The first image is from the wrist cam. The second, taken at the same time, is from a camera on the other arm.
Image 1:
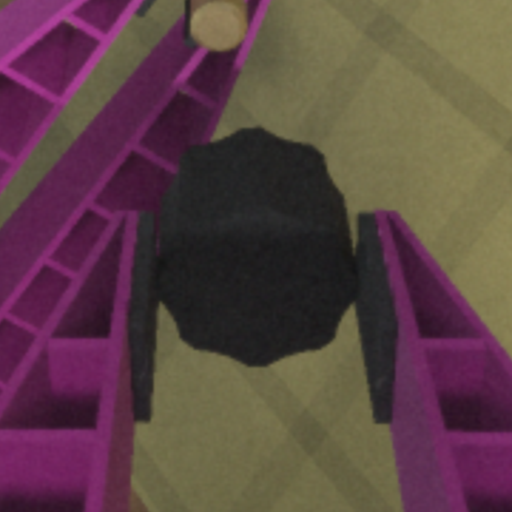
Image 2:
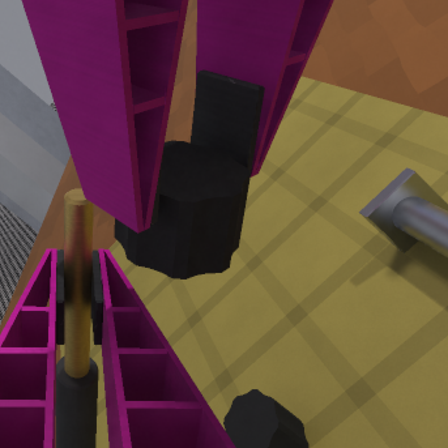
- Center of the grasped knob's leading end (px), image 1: (252, 203)
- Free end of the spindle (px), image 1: (218, 29)
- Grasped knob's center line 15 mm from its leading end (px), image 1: (256, 270)
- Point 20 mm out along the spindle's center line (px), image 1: (220, 106)
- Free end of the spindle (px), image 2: (78, 194)
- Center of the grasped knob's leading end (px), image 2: (174, 239)
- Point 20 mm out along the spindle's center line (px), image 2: (79, 127)
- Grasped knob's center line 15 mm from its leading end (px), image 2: (180, 183)
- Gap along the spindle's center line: 0.7 mm
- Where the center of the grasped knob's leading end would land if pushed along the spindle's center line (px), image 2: (174, 241)
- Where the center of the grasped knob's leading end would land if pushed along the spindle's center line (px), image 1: (252, 200)

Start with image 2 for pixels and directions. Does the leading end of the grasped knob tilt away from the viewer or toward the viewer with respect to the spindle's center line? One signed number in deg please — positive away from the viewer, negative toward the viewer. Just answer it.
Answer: +0.2

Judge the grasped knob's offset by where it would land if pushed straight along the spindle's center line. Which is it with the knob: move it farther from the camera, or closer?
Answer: Move it farther from the camera, 17.9 mm.

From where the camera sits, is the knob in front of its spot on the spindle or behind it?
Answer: in front
